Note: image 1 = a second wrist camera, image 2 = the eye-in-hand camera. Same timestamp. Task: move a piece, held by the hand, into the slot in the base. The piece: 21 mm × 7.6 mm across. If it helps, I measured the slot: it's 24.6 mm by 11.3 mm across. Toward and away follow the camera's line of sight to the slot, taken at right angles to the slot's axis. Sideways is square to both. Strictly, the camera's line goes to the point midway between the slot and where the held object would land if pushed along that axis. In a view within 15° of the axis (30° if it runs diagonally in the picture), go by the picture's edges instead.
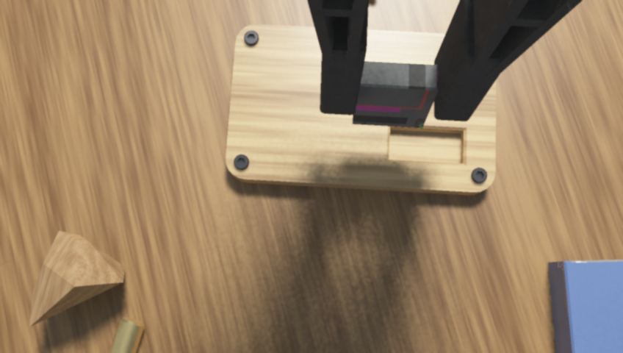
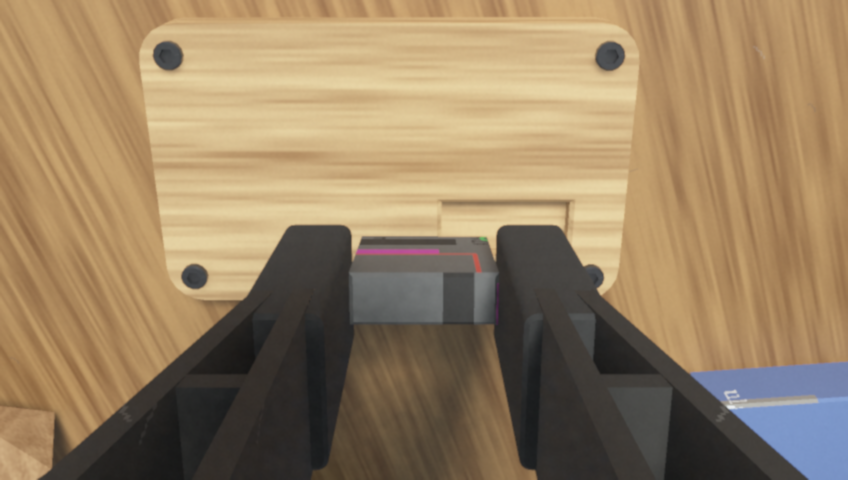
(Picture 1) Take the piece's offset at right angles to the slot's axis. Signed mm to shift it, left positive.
-15.3 mm
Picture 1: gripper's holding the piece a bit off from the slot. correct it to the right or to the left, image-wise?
to the right
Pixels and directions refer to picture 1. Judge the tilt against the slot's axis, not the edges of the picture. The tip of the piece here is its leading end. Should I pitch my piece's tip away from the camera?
Yes.
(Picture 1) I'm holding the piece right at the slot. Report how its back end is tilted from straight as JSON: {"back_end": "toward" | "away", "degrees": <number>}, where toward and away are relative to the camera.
{"back_end": "away", "degrees": 9.0}
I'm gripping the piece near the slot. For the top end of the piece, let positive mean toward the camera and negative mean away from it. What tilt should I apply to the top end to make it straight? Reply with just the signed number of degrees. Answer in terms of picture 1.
9.0
